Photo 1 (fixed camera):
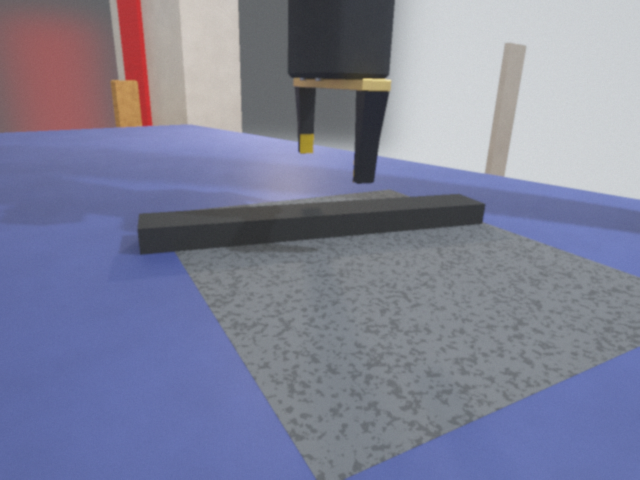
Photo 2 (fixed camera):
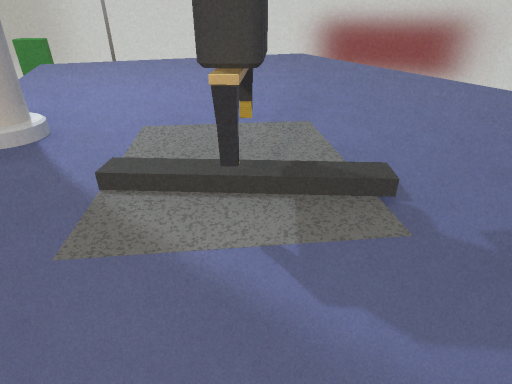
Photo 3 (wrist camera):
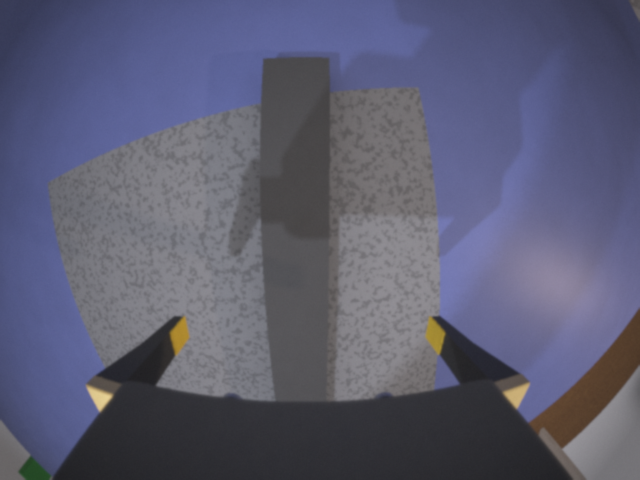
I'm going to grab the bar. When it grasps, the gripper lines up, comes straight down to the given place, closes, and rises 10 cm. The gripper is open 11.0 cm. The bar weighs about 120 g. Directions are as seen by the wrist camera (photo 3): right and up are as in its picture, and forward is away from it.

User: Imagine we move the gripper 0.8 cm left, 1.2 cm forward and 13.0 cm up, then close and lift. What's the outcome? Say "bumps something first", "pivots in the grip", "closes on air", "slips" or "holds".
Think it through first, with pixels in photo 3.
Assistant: Open fingertips: (197, 78) and (395, 77)
Their height above the table: 0.7 cm
Way in: clear.
The fingers overlap it by 1.0 cm from their tips.
Width at the pads: 3.3 cm
Once gripped, the pads press on it head-on.
Weight: about 120 g
Center of mass: (297, 291), 12.2 cm horizontally from the middle of where it's gripped
The pads can hold that.
Answer: holds
